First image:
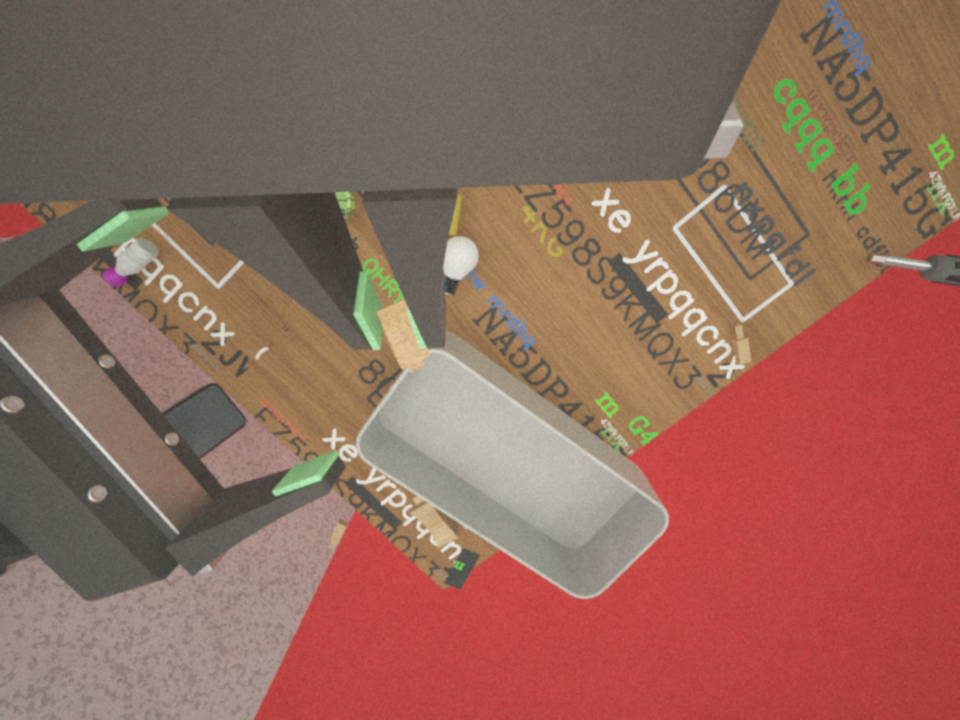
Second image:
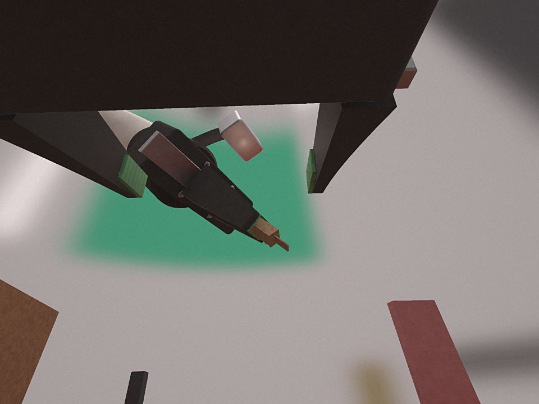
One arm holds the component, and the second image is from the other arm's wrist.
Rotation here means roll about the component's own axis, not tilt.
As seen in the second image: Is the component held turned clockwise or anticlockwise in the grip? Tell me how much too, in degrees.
28° clockwise
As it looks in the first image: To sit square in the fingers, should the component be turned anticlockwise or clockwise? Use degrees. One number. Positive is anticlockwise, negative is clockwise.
-28
